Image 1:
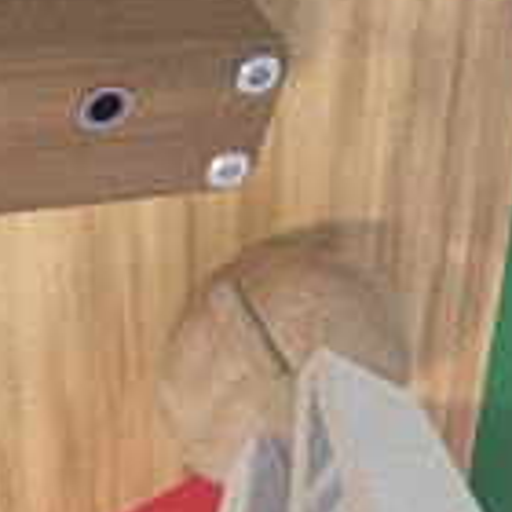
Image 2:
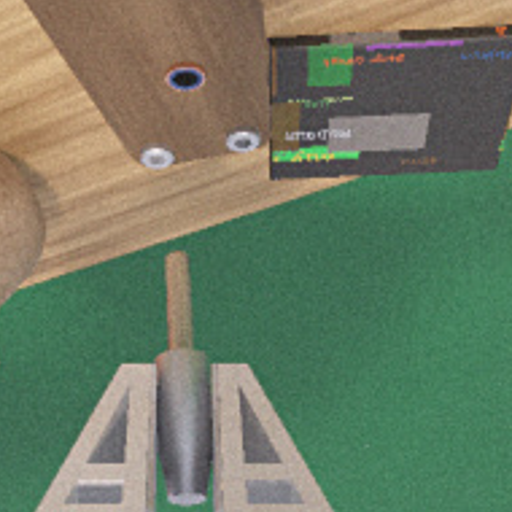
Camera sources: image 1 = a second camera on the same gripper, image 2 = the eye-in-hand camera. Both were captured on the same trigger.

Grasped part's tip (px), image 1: (222, 289)
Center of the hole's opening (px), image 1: (105, 108)
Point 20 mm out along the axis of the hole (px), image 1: (159, 207)
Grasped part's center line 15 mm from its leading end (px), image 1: (276, 377)
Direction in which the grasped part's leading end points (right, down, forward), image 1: [-0.46, -0.55, 0.69]
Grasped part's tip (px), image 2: (177, 255)
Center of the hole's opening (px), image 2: (185, 79)
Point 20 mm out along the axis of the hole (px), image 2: (187, 175)
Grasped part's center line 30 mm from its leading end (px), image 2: (185, 437)
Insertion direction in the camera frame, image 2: [-0.01, -0.80, 0.60]
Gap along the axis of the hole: 32.0 mm
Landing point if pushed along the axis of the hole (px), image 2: (176, 97)
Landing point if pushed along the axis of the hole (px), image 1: (131, 124)
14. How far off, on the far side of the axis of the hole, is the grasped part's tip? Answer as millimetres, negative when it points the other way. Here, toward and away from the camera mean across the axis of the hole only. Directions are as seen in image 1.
5.3
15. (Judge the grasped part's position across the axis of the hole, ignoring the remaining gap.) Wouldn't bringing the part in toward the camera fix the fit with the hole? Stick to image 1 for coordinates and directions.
Yes
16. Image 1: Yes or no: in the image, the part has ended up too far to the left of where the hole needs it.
No
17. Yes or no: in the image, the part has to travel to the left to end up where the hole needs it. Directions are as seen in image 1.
Yes
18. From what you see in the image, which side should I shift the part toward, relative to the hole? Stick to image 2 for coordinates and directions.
The right
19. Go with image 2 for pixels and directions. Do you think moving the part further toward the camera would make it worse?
No
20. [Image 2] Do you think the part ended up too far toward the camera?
No
